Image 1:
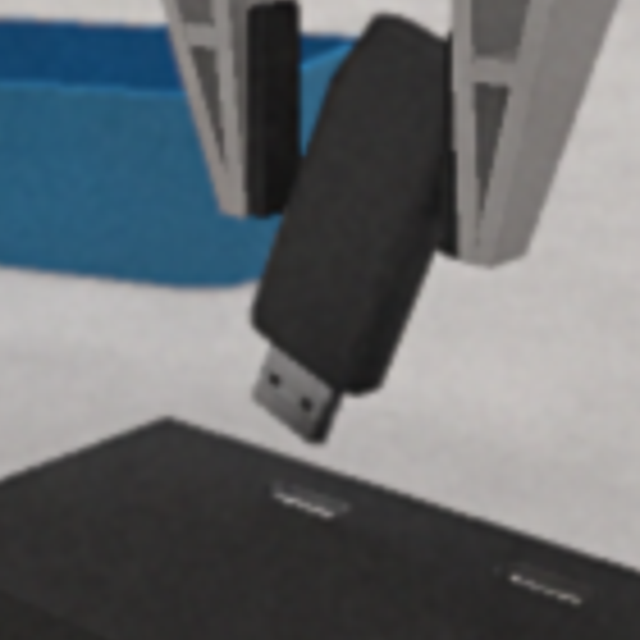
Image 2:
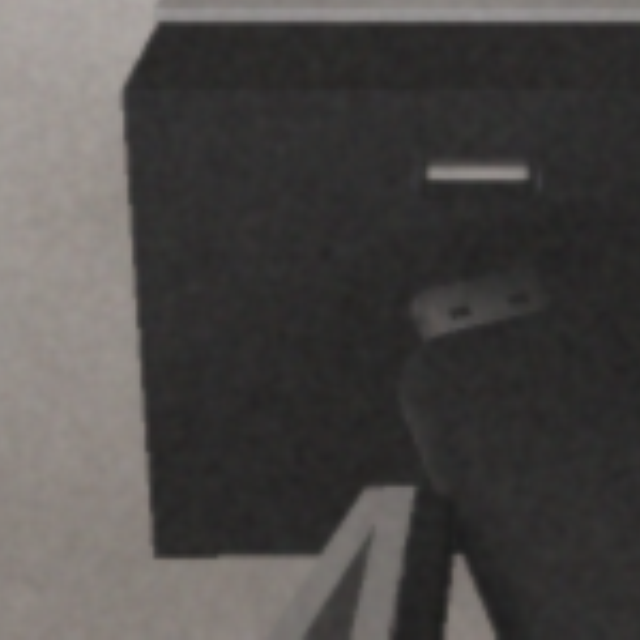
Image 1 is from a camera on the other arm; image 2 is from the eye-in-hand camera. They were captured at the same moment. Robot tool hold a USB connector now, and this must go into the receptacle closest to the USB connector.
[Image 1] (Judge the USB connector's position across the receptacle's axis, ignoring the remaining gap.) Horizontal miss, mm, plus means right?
-2 mm
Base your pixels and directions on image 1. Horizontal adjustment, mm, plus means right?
2 mm
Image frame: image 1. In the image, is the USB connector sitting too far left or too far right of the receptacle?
Left
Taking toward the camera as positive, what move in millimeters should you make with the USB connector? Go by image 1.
-3 mm
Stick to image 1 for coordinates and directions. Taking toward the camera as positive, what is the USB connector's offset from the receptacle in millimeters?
3 mm
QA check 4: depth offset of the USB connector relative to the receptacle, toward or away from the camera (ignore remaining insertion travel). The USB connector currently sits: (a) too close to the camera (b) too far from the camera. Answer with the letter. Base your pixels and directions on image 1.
a
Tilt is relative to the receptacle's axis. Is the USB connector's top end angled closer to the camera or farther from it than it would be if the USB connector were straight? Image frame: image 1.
It's angled closer to the camera.
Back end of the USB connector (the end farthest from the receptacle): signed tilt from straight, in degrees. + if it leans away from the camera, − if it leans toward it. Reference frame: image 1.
-12.7°
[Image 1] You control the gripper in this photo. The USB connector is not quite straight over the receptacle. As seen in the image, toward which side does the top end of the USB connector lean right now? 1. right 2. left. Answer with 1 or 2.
1
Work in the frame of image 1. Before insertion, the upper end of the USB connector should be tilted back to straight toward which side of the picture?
Left
